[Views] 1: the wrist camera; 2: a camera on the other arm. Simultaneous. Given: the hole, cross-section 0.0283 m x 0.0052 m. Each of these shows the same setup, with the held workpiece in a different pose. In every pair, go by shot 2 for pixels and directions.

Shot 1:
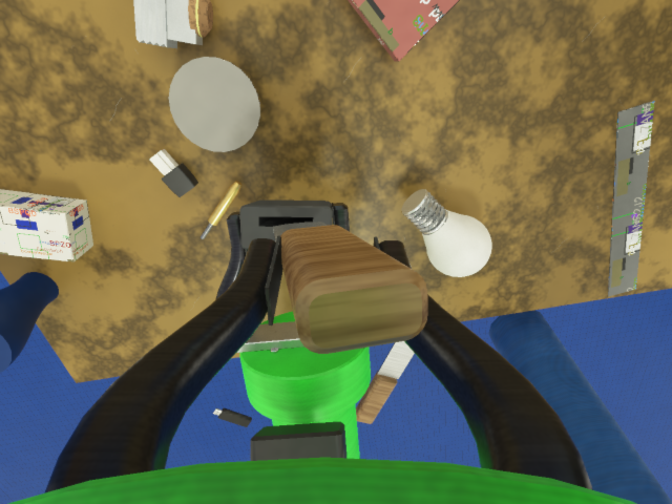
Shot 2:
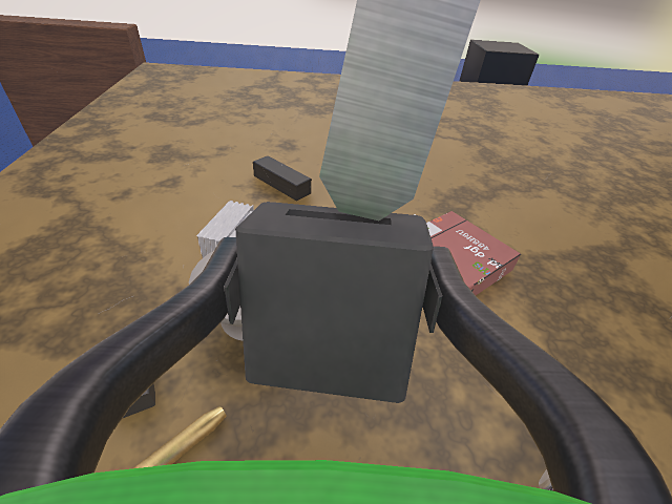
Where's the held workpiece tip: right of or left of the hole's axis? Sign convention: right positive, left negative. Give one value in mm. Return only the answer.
5.4
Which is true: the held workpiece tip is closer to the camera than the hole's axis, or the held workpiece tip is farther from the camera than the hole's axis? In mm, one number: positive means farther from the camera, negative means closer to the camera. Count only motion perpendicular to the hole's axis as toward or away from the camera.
-1.2
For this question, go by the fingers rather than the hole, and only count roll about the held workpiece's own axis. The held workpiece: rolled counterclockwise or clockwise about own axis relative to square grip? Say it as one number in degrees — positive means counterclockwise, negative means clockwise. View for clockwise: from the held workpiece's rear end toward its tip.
5
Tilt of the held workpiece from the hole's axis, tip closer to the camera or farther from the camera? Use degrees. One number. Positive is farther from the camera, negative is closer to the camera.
0
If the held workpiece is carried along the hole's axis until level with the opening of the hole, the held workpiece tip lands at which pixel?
(358, 219)

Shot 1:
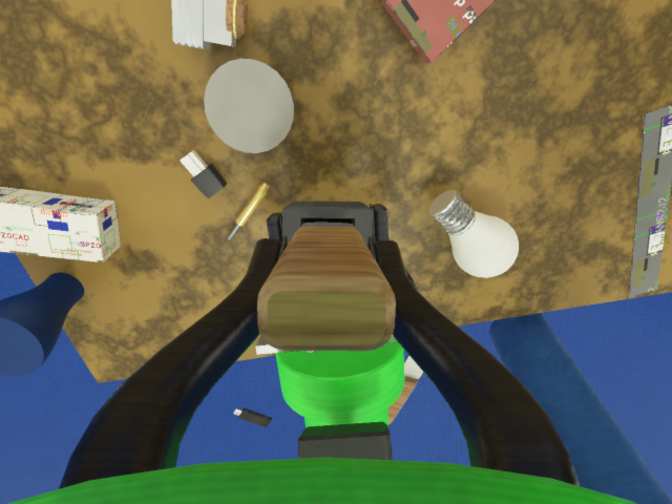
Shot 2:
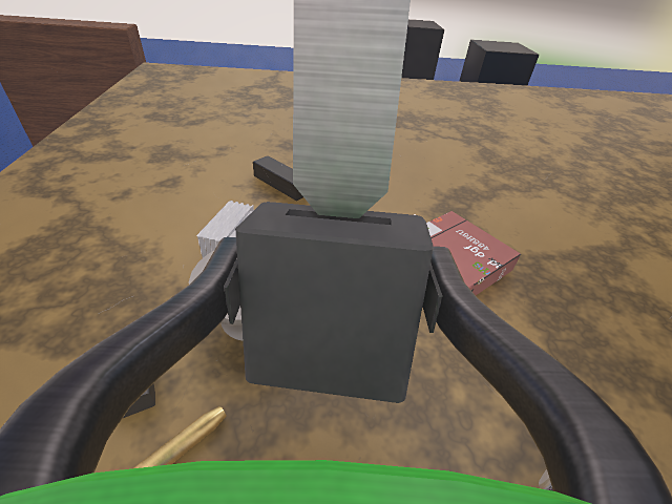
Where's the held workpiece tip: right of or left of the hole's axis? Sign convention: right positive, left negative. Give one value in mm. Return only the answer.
0.0
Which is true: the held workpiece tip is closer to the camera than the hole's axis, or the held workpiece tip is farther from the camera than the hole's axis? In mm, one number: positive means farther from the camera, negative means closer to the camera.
0.0
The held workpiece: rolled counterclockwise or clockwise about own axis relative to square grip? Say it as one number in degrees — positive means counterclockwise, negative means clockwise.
0
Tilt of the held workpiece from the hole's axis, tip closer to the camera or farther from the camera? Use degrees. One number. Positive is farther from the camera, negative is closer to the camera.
0
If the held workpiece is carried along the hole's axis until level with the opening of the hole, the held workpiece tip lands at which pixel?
(338, 216)

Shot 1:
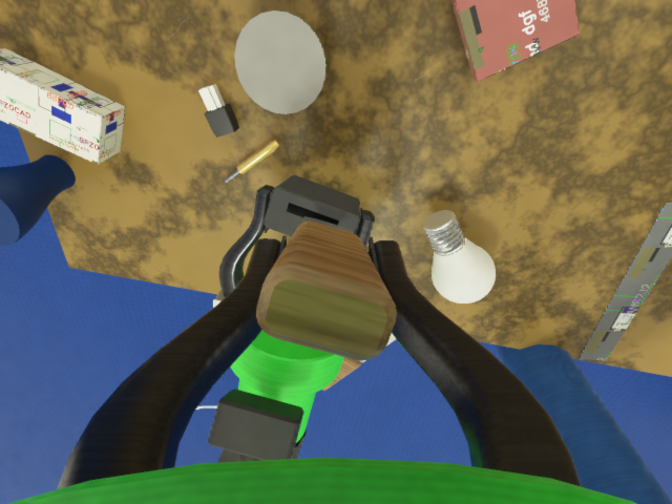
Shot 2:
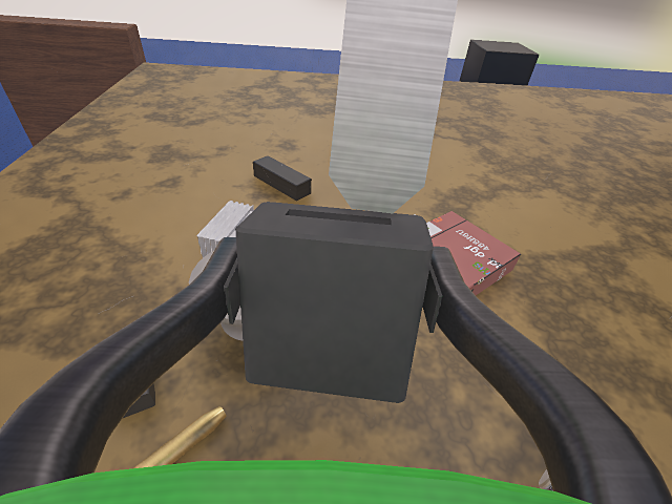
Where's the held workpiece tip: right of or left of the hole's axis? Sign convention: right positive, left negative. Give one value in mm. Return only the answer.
8.8
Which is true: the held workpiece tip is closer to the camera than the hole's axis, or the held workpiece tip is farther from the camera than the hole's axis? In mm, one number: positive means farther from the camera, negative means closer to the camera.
-0.5
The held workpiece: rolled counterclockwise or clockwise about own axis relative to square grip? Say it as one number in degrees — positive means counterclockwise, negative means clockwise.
-16
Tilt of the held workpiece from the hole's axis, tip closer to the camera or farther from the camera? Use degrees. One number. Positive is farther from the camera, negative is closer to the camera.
-9
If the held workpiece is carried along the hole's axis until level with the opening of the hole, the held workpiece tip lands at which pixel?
(371, 219)

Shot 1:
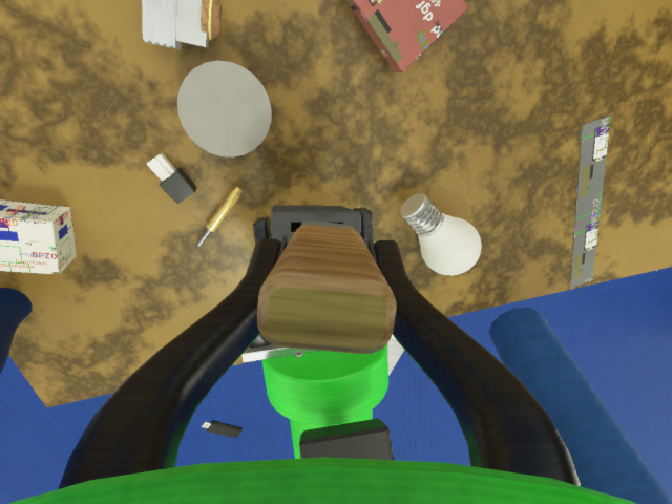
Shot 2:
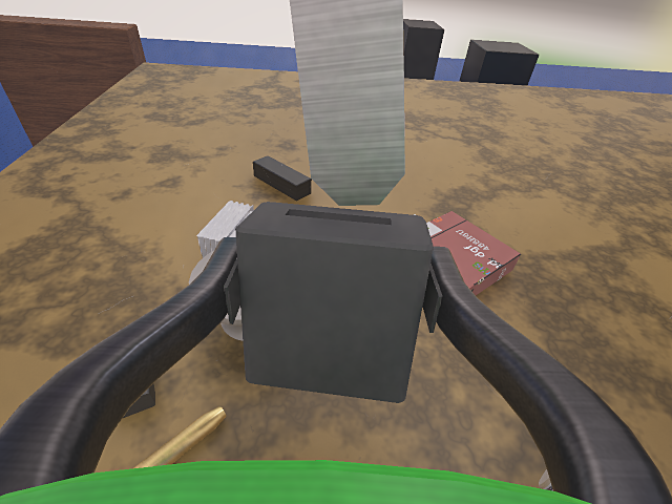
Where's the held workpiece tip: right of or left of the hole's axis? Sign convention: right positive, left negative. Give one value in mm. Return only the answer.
5.4
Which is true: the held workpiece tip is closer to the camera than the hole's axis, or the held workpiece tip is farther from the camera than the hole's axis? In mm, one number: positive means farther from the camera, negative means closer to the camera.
2.1
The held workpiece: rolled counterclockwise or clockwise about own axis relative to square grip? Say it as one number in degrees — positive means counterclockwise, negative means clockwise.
-5
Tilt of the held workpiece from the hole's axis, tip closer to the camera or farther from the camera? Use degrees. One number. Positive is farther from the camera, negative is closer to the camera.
0
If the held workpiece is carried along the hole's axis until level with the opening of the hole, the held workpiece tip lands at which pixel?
(358, 215)

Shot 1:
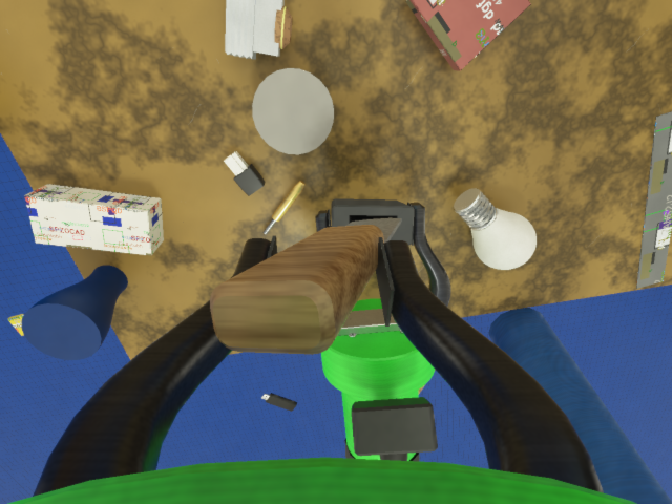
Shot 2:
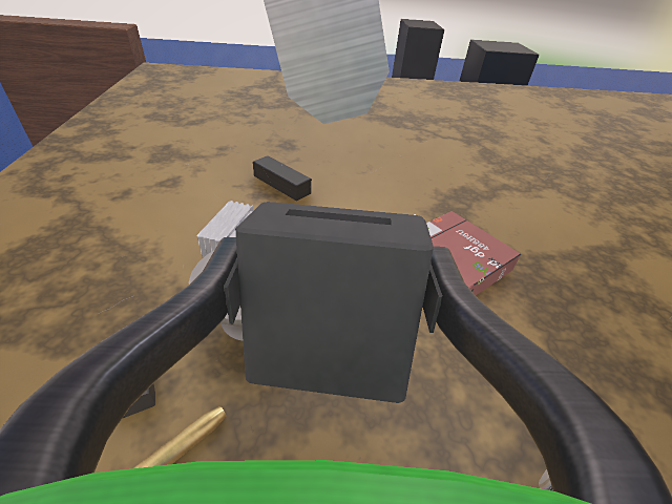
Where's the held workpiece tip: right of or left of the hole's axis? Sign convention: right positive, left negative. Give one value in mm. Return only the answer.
0.2
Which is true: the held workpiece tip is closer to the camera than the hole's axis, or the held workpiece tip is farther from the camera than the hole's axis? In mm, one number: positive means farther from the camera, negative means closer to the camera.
3.4
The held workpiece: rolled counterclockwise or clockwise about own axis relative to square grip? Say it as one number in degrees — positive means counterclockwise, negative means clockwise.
7
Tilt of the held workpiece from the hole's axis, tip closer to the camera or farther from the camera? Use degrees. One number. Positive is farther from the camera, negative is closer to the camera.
-1
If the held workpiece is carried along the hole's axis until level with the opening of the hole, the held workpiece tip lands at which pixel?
(339, 212)

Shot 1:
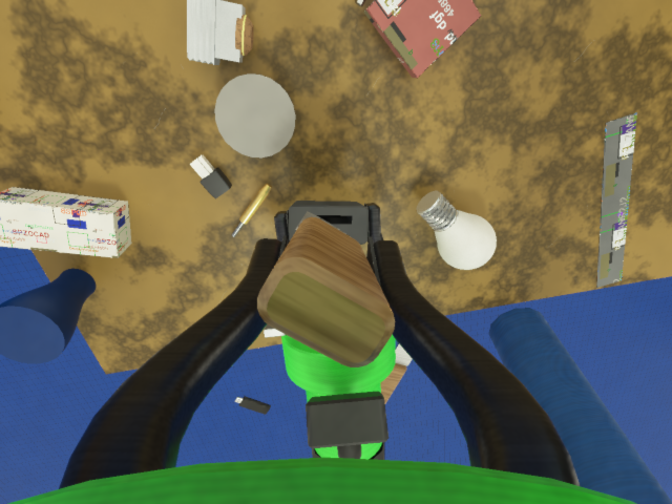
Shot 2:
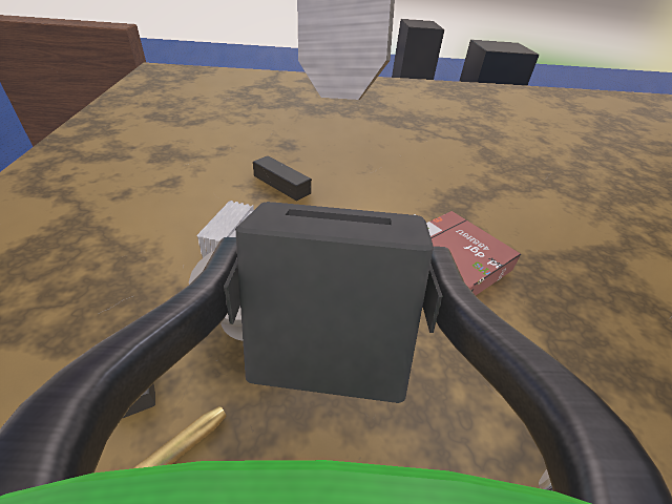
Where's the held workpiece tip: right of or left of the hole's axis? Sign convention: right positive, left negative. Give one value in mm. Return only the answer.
-1.3
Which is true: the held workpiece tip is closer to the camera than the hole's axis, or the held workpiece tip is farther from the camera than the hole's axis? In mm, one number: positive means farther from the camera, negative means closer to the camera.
1.4
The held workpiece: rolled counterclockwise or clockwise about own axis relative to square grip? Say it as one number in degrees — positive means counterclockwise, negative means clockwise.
-30
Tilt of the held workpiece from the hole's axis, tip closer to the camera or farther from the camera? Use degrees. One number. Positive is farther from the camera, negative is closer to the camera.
0
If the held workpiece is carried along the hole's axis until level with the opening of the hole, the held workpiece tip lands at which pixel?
(333, 214)
